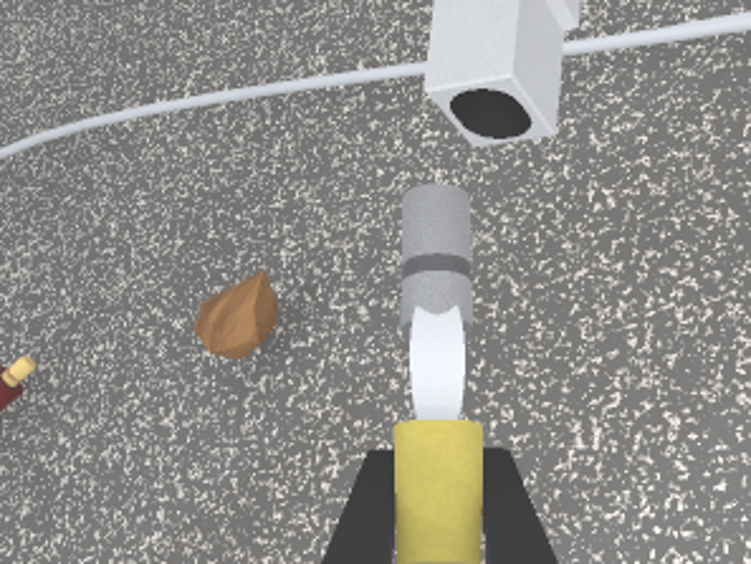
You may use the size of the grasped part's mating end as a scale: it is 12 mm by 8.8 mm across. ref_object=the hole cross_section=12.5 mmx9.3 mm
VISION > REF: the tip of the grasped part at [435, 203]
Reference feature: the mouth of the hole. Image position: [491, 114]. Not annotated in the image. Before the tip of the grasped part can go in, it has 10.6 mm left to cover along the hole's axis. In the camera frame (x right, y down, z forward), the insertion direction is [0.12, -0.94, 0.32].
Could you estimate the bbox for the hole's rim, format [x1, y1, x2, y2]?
[449, 89, 531, 138]
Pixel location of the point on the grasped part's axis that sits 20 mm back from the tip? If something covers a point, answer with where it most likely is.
[437, 348]
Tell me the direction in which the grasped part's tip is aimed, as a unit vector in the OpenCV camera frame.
[0.00, -0.94, 0.34]
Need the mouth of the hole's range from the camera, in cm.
14.3 cm
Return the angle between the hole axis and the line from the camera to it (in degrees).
59.6
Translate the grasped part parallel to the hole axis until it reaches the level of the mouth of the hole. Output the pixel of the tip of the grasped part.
[444, 132]
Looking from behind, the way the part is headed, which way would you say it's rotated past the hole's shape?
Clockwise.
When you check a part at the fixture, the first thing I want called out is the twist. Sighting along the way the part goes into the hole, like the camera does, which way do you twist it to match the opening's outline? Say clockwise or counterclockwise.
counterclockwise
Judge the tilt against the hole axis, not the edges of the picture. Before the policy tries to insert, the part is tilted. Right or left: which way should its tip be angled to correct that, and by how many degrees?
Right, 6.5 degrees
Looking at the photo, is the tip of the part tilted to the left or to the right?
To the left.
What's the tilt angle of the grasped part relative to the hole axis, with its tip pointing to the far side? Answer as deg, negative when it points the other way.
1.3
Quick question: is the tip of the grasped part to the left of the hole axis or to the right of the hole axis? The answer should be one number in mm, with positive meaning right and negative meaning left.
-6
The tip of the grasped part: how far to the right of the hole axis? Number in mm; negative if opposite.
-6
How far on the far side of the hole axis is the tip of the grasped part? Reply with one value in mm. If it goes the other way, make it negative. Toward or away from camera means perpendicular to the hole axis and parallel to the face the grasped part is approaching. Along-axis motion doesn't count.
6
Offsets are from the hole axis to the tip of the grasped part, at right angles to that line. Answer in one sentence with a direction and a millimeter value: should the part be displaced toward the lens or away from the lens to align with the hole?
It should be displaced 6 mm toward the lens.
